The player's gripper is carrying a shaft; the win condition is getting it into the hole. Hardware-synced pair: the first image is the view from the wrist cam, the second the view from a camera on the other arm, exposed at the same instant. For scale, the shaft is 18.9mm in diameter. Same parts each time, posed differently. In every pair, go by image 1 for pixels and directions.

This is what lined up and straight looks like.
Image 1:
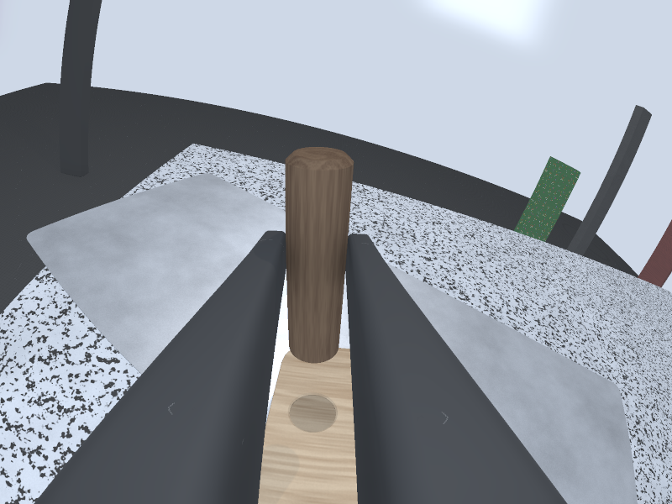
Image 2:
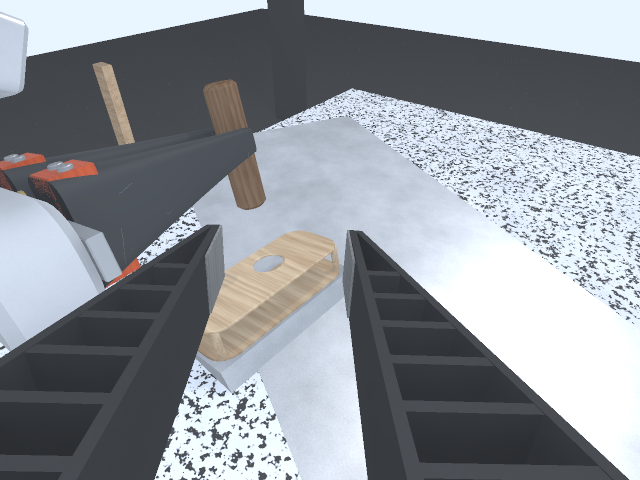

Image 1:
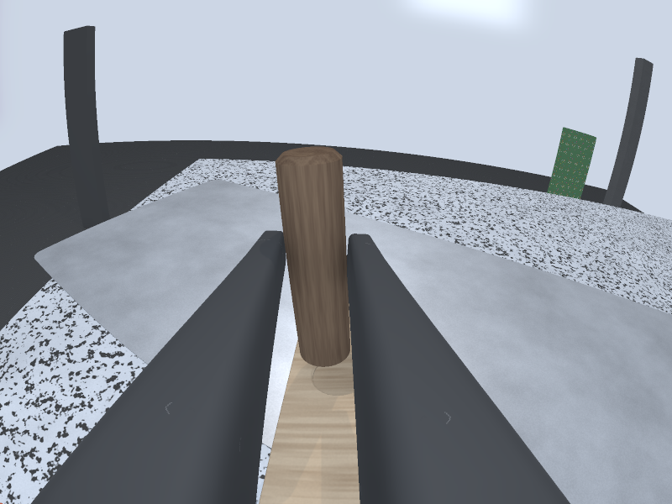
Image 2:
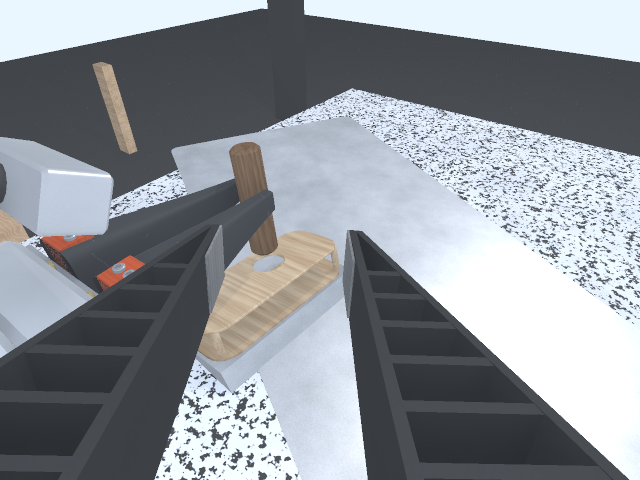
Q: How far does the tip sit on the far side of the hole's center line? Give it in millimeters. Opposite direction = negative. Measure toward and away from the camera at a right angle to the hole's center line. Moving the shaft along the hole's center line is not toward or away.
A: 4.8
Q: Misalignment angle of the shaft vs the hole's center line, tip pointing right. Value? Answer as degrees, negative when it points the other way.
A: -5
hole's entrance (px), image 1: (341, 372)
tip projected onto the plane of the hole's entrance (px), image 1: (328, 365)
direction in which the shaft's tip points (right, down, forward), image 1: [0.05, 0.89, 0.46]

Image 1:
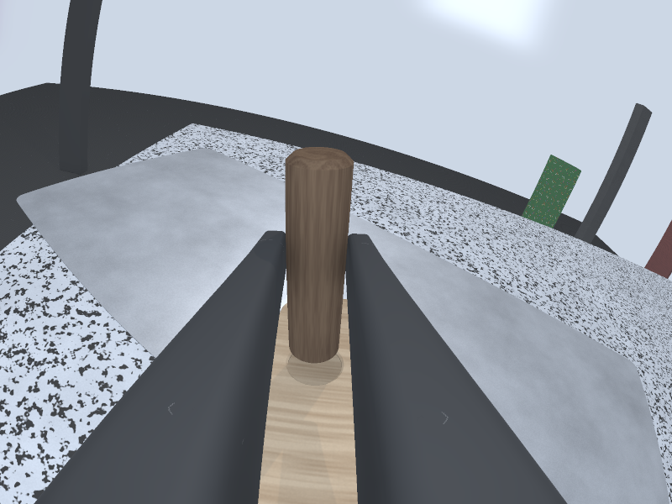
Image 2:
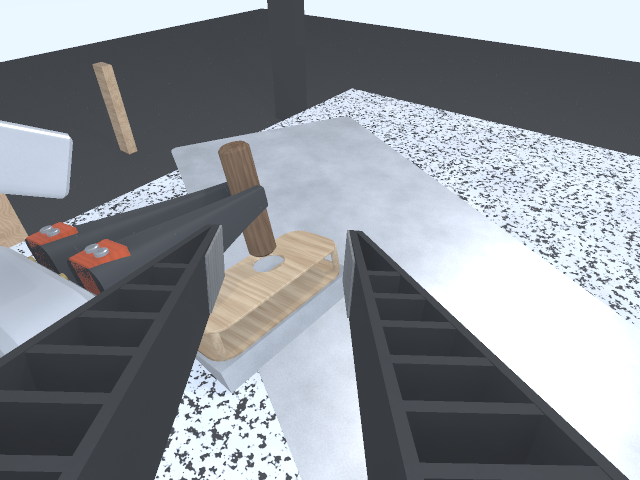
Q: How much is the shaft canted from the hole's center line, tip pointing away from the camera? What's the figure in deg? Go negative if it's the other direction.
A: 1
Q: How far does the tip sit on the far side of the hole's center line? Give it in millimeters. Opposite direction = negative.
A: -1.0
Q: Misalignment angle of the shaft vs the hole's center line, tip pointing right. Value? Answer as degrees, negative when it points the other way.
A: 0
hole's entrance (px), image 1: (314, 363)
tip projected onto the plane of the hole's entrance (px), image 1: (313, 364)
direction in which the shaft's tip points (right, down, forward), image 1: [-0.05, 0.86, 0.51]

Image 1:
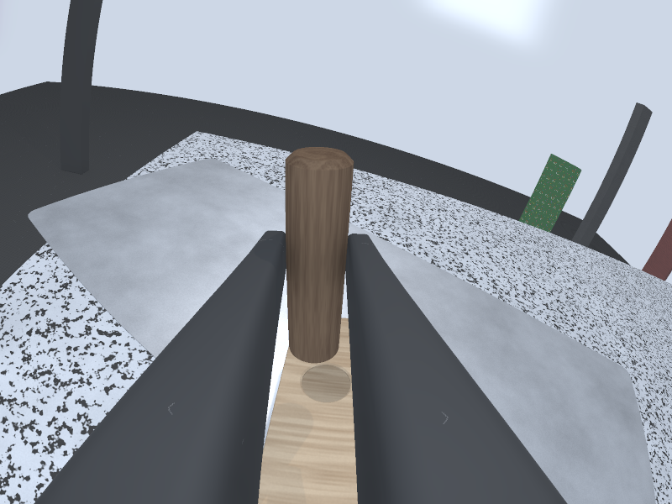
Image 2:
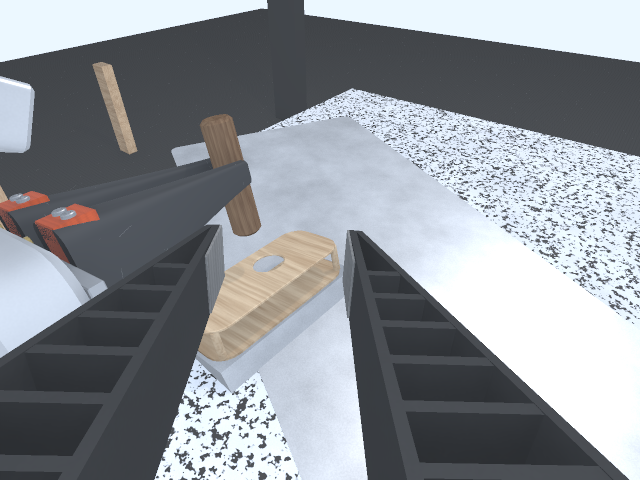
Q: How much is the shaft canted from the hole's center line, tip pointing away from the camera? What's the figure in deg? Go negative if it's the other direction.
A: 0
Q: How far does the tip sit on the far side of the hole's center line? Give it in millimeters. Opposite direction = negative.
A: -4.8
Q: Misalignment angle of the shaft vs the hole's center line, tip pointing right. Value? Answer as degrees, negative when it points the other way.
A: 0
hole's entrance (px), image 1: (326, 381)
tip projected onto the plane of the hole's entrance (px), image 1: (313, 389)
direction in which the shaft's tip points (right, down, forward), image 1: [-0.05, 0.86, 0.51]

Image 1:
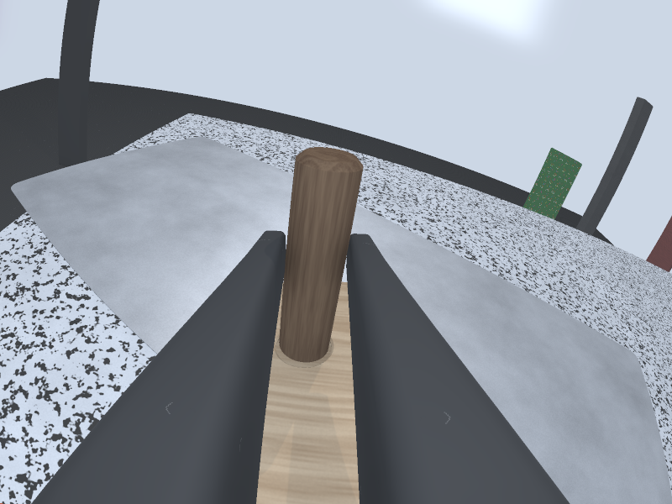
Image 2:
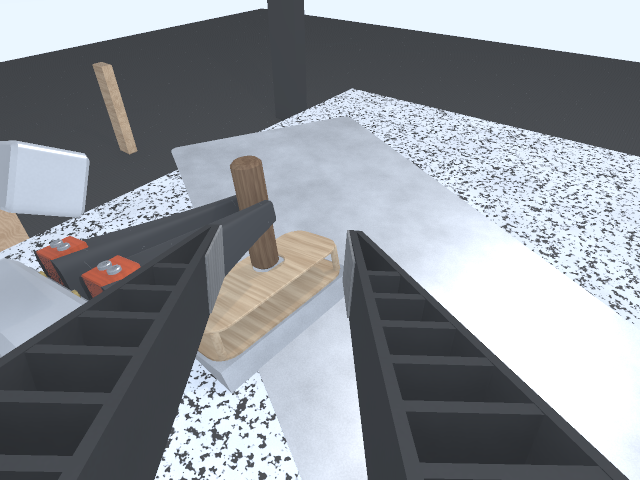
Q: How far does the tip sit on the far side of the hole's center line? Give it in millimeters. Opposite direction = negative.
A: -2.2
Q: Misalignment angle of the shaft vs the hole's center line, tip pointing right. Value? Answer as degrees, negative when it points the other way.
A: -5
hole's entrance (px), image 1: (303, 345)
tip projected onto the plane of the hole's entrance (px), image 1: (303, 349)
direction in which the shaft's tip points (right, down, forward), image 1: [-0.15, 0.85, 0.51]
